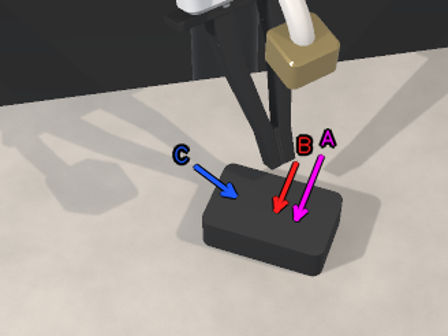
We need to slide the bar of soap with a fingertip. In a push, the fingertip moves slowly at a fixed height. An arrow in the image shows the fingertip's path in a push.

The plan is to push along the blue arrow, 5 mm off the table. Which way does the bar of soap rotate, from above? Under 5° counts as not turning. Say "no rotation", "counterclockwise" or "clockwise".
no rotation
